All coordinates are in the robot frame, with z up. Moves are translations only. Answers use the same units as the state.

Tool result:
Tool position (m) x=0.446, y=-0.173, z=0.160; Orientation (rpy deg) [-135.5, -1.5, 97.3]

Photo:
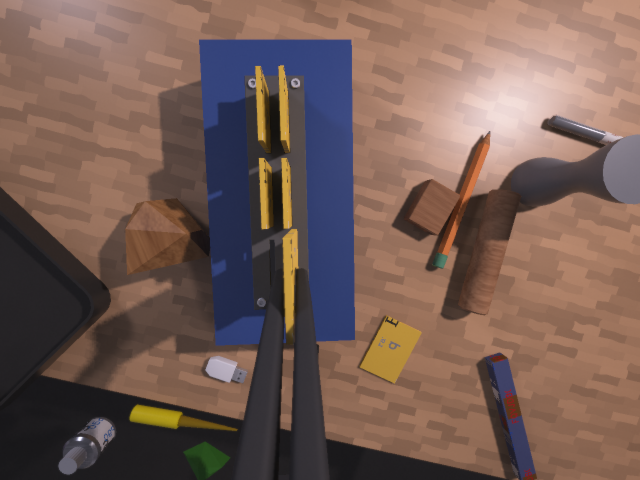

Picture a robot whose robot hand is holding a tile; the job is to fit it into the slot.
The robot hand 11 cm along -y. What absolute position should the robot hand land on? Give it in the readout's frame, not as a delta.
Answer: x=0.446, y=-0.283, z=0.160
